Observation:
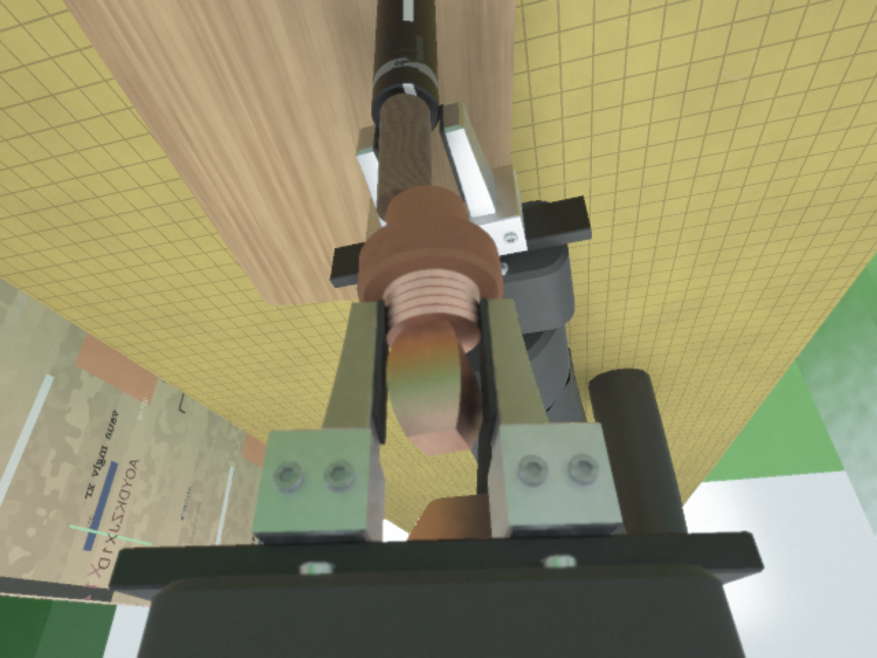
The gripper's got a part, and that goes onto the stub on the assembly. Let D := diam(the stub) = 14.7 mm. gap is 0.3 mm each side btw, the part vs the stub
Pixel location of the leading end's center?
(426, 215)
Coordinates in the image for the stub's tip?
(404, 209)
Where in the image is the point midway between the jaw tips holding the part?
(432, 316)
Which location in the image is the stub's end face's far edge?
(405, 227)
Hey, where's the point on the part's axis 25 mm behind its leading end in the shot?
(431, 295)
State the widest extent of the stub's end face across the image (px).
57
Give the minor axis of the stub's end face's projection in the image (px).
39
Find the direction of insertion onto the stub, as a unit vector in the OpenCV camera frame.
[-0.03, -0.88, 0.48]
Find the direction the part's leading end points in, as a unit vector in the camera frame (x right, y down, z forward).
[-0.06, -0.85, 0.53]
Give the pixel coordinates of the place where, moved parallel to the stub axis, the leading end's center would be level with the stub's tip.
(426, 206)
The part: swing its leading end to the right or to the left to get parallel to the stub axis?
right
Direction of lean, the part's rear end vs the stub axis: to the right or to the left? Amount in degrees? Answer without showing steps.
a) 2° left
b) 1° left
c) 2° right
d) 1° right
c
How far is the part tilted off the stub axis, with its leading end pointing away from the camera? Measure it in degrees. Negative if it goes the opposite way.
+3
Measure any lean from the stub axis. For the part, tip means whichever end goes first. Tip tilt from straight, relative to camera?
3° away from the camera.
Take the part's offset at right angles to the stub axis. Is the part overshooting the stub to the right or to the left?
right
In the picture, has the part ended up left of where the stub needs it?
No
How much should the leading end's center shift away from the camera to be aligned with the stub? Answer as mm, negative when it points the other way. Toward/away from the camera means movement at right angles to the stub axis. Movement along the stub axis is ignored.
+1.3
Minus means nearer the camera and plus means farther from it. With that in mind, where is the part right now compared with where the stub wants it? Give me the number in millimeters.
-1.3 mm
